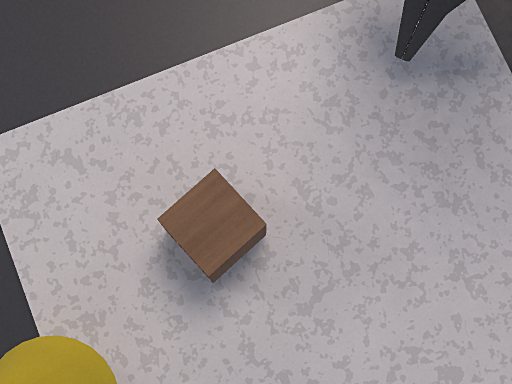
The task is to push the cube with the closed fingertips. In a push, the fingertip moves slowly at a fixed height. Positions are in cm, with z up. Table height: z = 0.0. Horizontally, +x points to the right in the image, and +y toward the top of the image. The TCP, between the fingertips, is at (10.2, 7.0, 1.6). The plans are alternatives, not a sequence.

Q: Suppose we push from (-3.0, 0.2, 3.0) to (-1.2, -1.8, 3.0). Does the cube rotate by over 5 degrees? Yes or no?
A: No

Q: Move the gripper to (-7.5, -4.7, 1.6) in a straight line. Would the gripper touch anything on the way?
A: Yes
